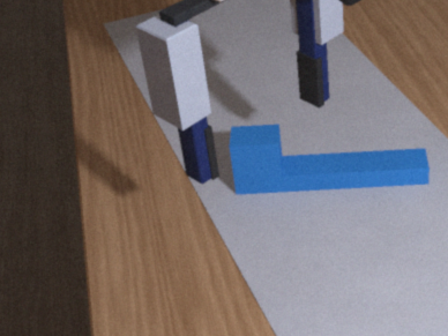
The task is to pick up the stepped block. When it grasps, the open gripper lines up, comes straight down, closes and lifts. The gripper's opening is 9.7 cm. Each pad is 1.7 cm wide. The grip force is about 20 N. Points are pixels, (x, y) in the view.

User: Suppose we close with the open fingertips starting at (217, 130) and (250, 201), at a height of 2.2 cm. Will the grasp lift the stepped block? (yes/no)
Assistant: yes
